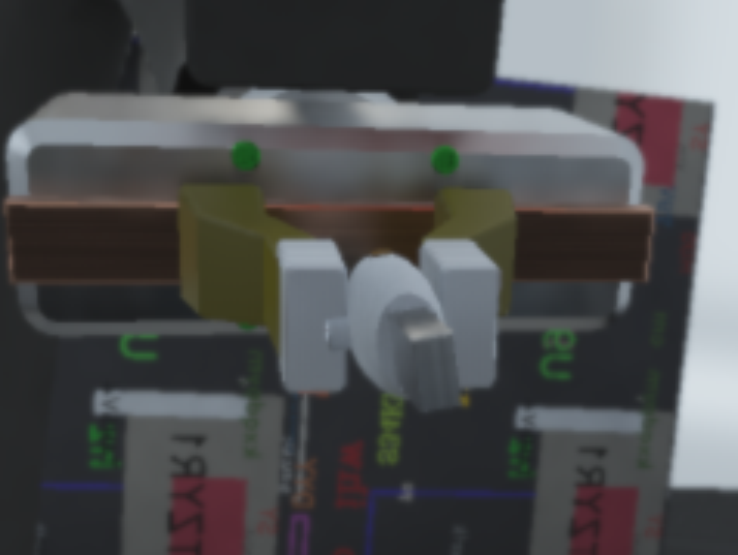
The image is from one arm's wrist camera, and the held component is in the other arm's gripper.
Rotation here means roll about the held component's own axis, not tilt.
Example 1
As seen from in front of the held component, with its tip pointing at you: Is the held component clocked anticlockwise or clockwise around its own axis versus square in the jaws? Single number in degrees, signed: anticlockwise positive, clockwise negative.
8.9
